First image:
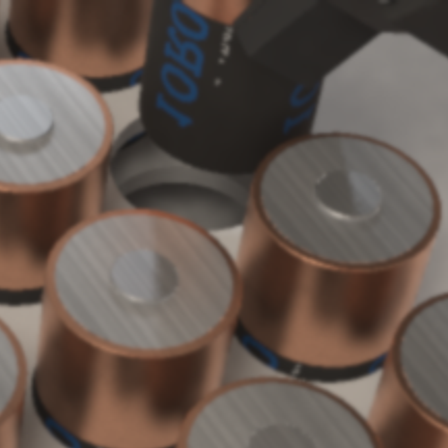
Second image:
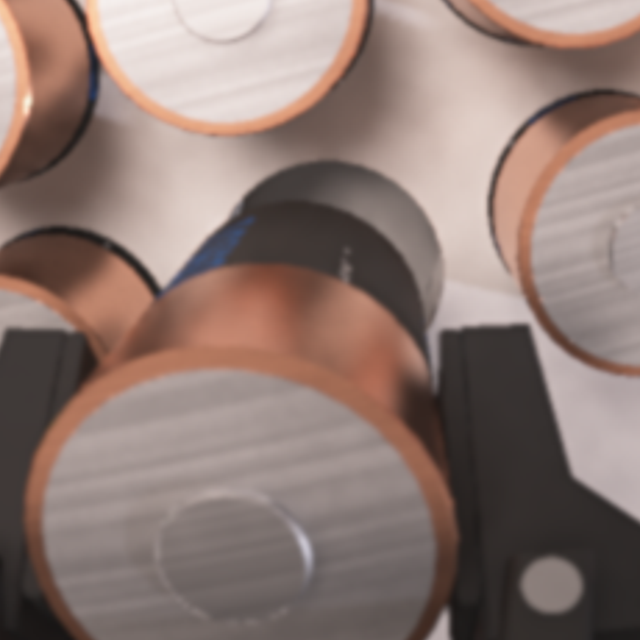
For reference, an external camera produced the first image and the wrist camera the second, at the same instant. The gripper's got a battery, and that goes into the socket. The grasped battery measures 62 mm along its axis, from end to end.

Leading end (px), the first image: (225, 112)
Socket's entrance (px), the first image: (196, 166)
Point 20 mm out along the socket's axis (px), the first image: (210, 90)
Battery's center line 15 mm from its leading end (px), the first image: (237, 52)
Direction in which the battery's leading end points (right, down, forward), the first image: [-0.03, 0.58, 0.81]
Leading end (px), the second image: (298, 323)
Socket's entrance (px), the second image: (328, 275)
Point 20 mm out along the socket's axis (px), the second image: (320, 312)
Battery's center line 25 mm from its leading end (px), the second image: (280, 389)
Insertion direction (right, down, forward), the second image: [-0.03, -0.06, 1.00]
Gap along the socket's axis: 16.8 mm
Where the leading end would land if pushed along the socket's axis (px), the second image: (307, 290)
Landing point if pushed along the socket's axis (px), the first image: (213, 175)
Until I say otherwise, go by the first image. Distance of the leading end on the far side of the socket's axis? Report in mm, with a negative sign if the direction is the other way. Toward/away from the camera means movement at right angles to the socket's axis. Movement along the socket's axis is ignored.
-1.7
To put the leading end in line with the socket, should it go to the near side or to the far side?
Far side
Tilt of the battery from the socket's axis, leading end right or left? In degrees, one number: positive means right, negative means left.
0.0
